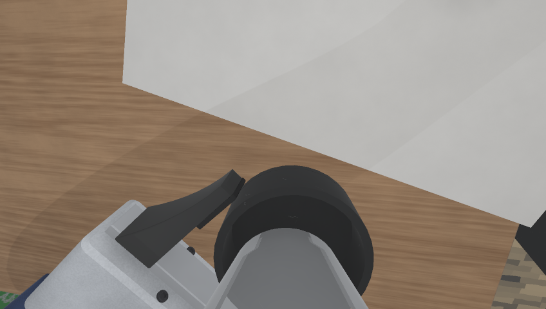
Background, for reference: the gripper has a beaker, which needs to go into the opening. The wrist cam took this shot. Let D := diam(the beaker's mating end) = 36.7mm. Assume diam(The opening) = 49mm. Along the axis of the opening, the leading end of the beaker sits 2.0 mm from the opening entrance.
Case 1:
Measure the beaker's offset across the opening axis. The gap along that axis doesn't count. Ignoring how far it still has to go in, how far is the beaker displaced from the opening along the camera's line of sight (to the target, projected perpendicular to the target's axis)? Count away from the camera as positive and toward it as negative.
+4 mm

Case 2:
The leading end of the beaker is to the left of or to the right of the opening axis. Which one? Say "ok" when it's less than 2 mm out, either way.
Left

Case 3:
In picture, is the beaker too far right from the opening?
No

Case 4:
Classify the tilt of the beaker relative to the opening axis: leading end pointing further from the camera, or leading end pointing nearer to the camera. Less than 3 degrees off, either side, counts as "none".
none

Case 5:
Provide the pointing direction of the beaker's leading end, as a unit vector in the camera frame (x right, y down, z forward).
[0.03, -0.22, 0.97]

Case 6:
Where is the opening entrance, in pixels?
(292,262)

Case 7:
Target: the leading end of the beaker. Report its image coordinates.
(285,277)

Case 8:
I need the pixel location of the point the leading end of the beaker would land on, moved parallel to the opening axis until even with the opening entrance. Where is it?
(285,273)
